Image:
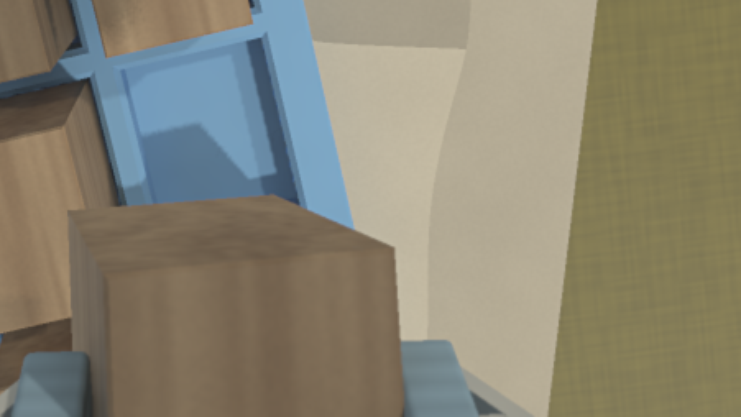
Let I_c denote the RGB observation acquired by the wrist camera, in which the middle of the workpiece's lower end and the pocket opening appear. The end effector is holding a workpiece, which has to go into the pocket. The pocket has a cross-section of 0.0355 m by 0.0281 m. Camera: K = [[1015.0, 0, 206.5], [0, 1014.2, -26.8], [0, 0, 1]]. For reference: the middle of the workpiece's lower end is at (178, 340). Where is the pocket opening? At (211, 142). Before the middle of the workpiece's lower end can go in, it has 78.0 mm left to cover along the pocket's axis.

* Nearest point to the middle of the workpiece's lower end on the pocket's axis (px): (222, 317)
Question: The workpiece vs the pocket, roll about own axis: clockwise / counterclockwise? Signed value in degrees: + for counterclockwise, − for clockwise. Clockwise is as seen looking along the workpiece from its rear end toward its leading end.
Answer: -12
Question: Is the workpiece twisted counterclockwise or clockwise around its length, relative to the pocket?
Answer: Clockwise
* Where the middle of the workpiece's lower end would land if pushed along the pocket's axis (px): (184, 156)
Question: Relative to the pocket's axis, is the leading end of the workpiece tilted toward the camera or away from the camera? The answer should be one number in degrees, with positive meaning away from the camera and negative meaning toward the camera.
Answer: 11
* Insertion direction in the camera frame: [-0.01, -0.10, 1.00]
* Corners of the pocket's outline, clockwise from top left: (119, 71), (262, 38), (302, 212), (162, 244)
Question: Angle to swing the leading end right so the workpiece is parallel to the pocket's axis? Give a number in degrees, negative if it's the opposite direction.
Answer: 11
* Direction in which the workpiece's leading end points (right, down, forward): [-0.21, 0.09, 0.97]
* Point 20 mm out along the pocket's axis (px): (213, 172)
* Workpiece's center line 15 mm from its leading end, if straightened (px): (175, 406)
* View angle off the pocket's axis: 15°
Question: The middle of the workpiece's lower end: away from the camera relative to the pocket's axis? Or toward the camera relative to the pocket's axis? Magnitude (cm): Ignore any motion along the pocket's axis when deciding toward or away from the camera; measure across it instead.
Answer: Away, 0.27 cm
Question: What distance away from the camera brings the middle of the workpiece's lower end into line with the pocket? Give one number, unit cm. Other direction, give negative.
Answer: -0.27
